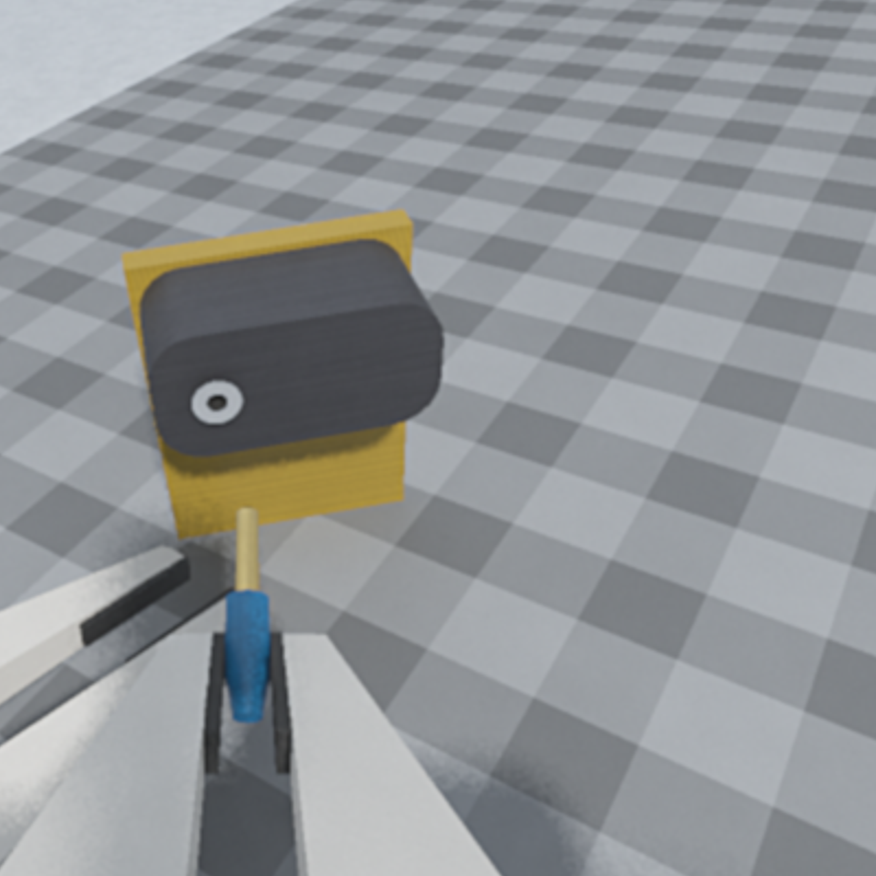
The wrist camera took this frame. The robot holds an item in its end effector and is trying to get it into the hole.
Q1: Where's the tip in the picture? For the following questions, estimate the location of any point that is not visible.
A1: (247, 511)

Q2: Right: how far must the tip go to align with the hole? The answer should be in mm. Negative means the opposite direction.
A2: -1

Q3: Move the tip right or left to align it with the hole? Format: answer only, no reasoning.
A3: Left

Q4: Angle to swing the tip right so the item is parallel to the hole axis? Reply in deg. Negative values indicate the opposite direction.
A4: -11

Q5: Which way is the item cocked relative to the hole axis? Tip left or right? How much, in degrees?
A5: 11 degrees right

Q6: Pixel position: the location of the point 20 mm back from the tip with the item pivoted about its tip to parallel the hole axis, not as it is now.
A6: (265, 591)

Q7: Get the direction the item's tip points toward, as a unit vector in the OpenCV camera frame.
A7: [0.00, -0.84, 0.54]

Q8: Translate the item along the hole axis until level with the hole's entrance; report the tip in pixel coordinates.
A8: (218, 385)

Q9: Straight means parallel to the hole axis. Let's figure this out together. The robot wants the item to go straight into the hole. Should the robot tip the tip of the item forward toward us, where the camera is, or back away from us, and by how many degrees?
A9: Back away from us, 13 degrees.

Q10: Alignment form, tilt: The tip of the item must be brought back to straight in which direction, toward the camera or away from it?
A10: The tip must be brought back 13° away from the camera.

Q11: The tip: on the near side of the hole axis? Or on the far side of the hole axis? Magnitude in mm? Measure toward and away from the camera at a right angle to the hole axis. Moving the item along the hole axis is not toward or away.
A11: 4 mm to the near side
